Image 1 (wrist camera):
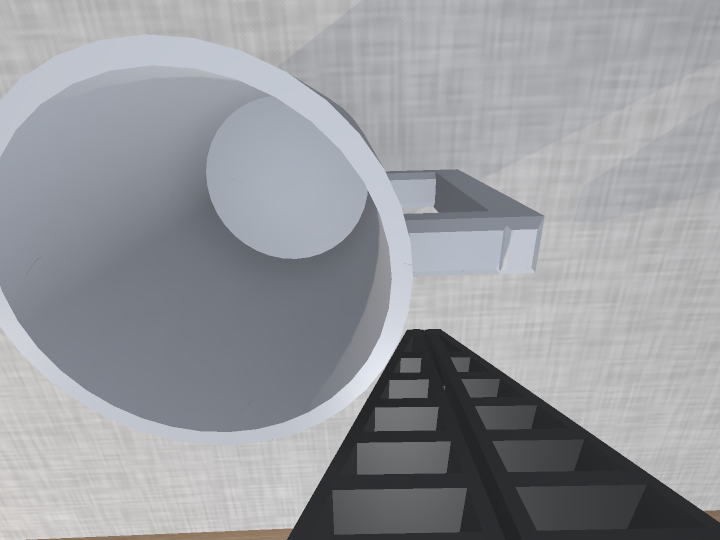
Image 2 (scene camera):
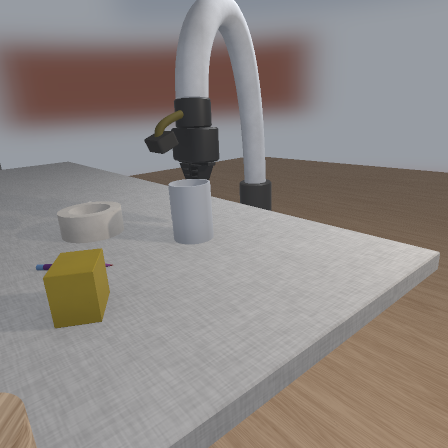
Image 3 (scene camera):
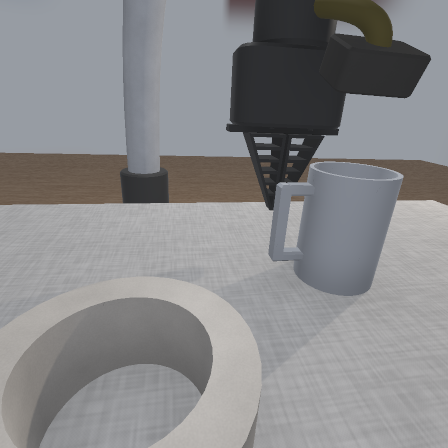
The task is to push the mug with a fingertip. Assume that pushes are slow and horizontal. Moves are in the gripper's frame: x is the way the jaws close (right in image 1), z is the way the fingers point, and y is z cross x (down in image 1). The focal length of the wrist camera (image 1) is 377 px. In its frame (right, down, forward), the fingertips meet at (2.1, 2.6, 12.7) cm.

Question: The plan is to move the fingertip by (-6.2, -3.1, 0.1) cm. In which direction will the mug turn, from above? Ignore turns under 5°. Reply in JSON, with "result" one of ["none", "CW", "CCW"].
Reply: {"result": "CW"}
